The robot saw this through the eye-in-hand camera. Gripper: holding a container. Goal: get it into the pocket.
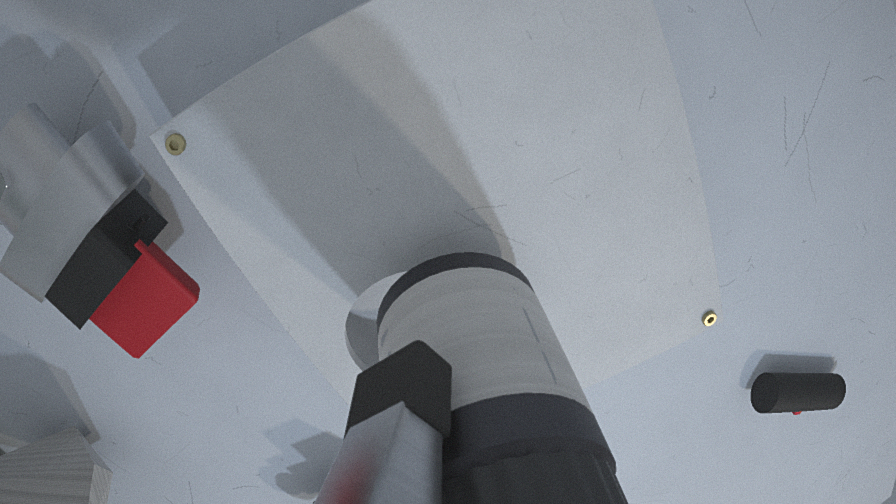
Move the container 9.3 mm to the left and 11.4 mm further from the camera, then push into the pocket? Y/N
No. Tilt the container's tail end 3.5 degrees to the left and 4.2 degrees nearer to the camera, pivoting on its leading end. Then make that move, and guide it straight in.
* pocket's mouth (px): (421, 336)
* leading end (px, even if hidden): (456, 315)
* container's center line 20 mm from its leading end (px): (473, 374)
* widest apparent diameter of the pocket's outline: 153 px
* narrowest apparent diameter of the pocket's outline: 121 px
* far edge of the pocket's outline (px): (430, 390)
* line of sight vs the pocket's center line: 38.1 degrees
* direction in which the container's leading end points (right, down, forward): [-0.16, -0.53, 0.83]
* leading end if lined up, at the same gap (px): (423, 356)
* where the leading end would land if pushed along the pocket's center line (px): (452, 296)
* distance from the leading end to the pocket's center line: 14.7 mm
